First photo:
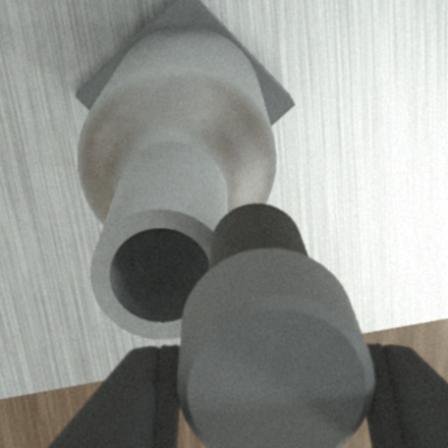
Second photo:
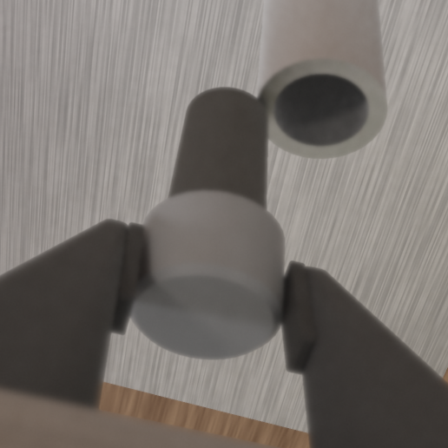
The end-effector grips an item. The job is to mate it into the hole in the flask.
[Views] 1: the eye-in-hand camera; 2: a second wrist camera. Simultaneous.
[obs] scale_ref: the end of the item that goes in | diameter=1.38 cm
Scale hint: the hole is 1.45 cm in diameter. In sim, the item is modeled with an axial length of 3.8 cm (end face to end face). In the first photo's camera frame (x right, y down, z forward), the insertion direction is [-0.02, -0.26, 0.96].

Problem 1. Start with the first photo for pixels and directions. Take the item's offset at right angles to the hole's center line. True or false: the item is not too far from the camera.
True
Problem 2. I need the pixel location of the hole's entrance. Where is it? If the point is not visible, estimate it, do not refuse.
(160, 275)
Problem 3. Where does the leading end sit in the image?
(256, 246)
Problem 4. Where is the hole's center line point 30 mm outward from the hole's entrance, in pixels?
(144, 386)
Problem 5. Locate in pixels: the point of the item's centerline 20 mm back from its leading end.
(265, 309)
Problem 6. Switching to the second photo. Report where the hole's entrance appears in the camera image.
(320, 111)
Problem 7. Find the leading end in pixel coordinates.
(226, 119)
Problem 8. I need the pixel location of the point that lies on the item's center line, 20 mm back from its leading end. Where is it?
(216, 214)
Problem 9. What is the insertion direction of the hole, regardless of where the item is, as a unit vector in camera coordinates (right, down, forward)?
[0.09, -0.71, 0.70]
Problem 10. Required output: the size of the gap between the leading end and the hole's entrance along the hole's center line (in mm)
2 mm
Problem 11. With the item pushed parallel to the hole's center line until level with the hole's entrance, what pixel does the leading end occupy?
(227, 113)
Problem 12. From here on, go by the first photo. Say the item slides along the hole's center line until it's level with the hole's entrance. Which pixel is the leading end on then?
(255, 242)
